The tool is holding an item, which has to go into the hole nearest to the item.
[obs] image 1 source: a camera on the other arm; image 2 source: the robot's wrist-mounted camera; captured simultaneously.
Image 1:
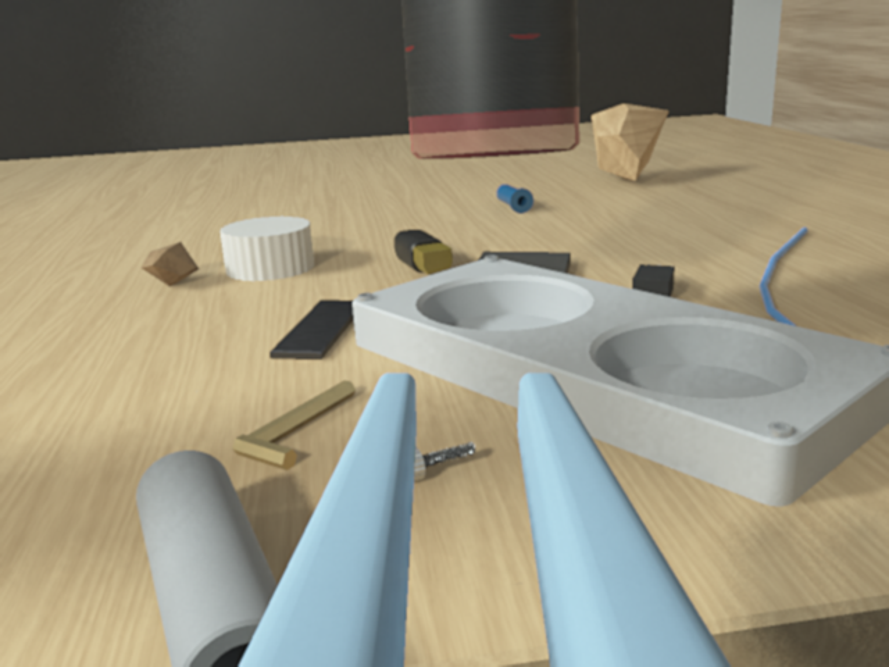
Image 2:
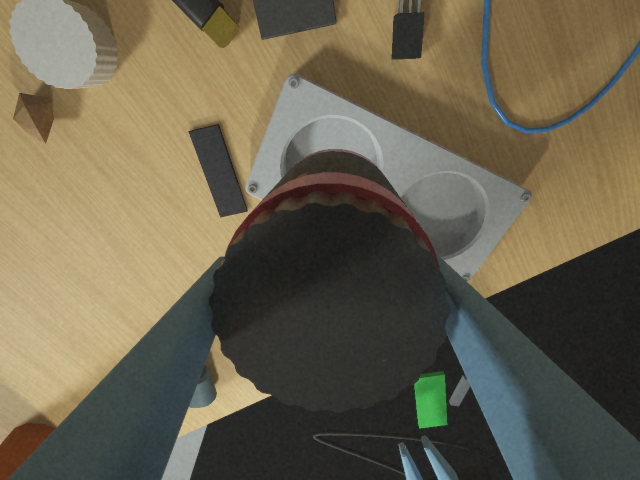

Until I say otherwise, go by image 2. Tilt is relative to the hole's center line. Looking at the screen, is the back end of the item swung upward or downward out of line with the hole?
upward

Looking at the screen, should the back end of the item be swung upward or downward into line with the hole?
downward

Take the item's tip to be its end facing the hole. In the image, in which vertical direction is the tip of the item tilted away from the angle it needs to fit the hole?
Down

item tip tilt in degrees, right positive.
3.2

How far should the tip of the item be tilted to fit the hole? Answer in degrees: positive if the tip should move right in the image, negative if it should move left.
-3.2°

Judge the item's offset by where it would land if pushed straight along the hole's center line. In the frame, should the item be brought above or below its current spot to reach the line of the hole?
Above

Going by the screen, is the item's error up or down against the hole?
The error is down on the screen.

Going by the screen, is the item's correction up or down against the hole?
The correction is up on the screen.
